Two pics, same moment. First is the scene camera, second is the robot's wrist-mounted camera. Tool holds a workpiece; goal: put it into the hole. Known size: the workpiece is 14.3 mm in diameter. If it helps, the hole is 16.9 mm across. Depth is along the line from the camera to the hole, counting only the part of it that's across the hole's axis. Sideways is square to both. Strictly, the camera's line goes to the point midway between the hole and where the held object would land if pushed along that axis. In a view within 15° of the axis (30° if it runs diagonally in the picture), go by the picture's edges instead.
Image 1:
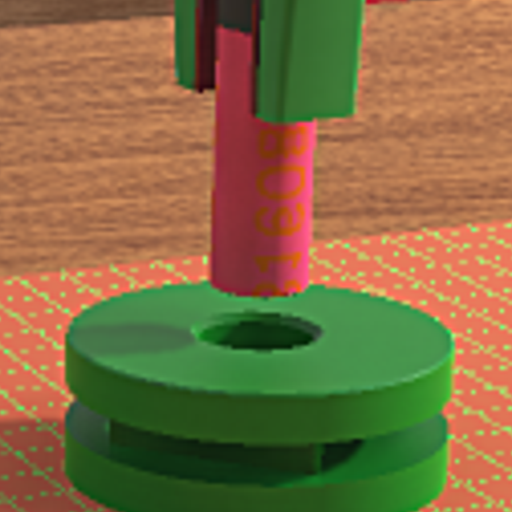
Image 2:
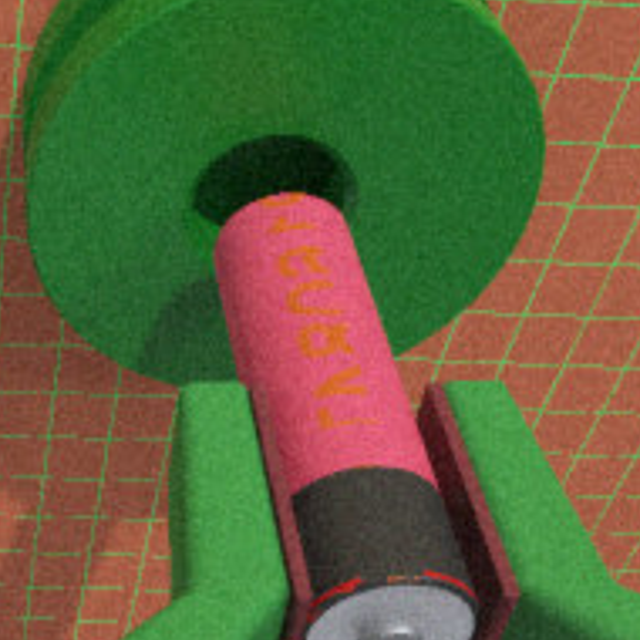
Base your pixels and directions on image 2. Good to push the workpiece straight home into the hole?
Yes. It's lined up and straight, so guide it straight in.
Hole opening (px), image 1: (256, 330)
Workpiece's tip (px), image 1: (258, 285)
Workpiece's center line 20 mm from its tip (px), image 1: (263, 150)
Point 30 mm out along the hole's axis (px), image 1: (264, 129)
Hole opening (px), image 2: (269, 209)
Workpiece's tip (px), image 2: (280, 247)
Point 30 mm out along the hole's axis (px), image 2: (322, 398)
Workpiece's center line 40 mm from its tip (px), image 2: (361, 537)
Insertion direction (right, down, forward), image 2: [-0.02, -0.69, 0.72]
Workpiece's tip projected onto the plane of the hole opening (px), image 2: (269, 209)
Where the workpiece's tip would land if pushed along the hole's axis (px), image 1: (256, 330)
